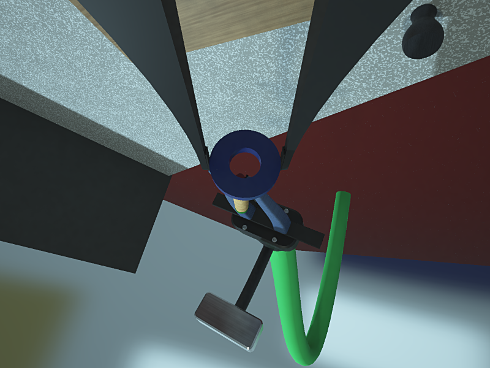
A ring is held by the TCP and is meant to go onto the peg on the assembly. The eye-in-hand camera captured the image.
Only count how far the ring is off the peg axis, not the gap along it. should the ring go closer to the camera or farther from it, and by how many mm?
closer to the camera, 4.0 mm
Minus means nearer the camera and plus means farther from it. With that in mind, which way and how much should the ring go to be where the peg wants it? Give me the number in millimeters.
-4.0 mm
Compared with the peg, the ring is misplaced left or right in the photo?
Right
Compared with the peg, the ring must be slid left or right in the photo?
Left
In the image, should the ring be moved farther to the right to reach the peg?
No
